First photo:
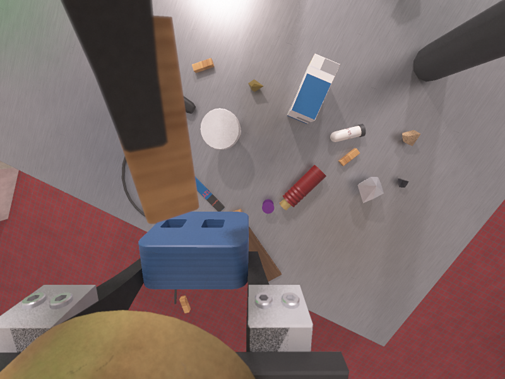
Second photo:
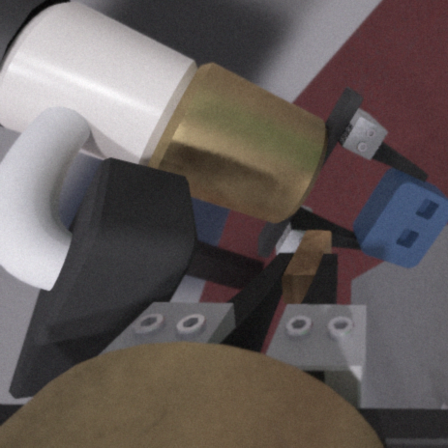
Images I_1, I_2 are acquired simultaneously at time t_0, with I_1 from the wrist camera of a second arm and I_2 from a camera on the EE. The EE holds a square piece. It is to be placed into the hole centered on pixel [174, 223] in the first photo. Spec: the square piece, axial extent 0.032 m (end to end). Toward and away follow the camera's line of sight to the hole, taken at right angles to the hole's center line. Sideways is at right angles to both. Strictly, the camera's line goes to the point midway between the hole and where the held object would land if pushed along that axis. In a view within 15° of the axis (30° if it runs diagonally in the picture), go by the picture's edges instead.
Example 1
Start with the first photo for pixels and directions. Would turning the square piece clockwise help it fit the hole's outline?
Yes.

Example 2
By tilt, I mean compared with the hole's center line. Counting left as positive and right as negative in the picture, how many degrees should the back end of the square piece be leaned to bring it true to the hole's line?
-6°

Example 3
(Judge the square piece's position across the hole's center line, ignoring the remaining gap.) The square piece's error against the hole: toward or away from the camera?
Toward

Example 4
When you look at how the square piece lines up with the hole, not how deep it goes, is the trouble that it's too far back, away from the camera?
No

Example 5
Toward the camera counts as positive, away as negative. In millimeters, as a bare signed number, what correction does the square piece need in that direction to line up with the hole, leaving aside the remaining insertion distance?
-67.0

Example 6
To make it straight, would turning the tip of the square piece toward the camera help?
Yes
